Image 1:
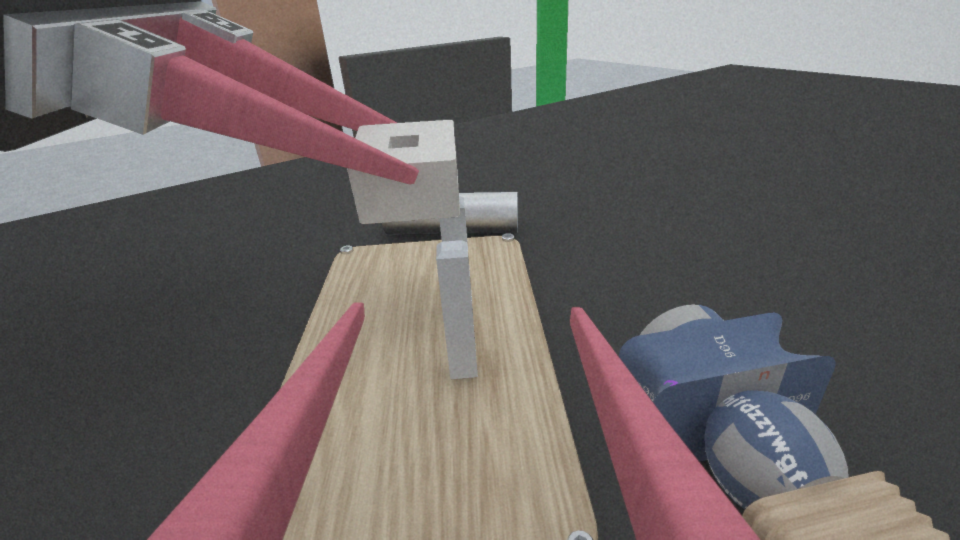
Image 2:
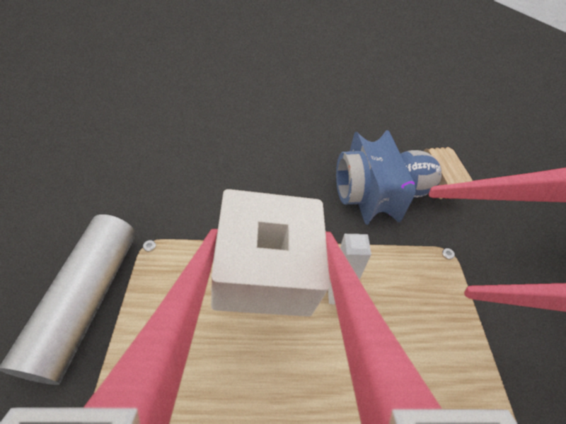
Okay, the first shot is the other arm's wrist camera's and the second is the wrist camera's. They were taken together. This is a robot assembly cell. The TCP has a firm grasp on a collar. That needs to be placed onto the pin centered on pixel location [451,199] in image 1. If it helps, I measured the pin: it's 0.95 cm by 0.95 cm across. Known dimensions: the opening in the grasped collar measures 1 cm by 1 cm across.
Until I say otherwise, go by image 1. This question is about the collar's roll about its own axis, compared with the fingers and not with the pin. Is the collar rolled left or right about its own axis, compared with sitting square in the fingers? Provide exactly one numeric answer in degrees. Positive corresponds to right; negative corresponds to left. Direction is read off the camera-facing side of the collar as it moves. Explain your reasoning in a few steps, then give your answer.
Across its bottom, its midline runs from [365, 199] to [458, 192]
Square in the fingers, that would run from [365, 199] to [458, 192]
So it's rolled about 0°
Final answer: 0
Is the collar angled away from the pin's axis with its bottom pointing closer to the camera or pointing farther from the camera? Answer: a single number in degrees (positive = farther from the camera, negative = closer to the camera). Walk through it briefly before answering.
If it were straight, the collar would be seen about 69° from end-on
It's seen about 61° from end-on
Its upper end leans 69 - 61 = 8° closer to the camera, so its bottom points farther from the camera
Final answer: 8
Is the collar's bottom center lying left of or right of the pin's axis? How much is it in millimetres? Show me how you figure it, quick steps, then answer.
Bottom at [412, 196], pin at [451, 199]
Gap along the axis ≈ 2.5 mm
Pushed straight on, it lands at [413, 202]
Its miss has a component of 38.0 px left
Scale that way ≈ 2.73 px/mm
Offset = 38.0 / 2.73 = 13.9 mm
Final answer: 13.9 mm left
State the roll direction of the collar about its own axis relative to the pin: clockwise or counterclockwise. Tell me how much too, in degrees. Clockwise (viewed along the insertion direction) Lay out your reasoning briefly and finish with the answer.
Across its bottom, its midline runs from [365, 199] to [458, 192]
Matched to the pin, that would run from [365, 199] to [458, 192]
So it's rolled about 0°
Final answer: 0 deg
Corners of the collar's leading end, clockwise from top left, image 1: [370, 177], [457, 171], [460, 217], [359, 224]
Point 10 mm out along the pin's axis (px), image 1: [448, 173]
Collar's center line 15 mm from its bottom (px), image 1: [406, 157]
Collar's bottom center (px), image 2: [264, 267]
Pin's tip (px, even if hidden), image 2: [264, 239]
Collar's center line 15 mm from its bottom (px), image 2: [270, 245]
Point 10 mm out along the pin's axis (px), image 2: [264, 224]
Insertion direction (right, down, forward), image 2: [-0.05, 0.63, 0.78]
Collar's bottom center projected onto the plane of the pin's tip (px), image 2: [264, 271]
